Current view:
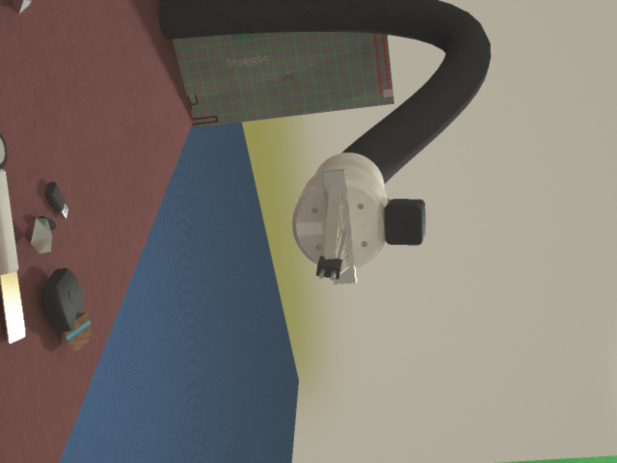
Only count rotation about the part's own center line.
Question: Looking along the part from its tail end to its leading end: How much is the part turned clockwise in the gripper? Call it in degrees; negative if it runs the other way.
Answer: -14
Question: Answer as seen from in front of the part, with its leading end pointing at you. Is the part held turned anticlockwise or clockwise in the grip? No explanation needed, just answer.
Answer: Clockwise
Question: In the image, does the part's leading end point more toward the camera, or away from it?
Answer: Toward
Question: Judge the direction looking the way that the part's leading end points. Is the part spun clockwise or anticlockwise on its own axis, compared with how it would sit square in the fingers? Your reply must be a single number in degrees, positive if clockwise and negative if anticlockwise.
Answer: -14
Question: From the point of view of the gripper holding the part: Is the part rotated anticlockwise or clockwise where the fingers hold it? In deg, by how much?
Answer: 14° anticlockwise
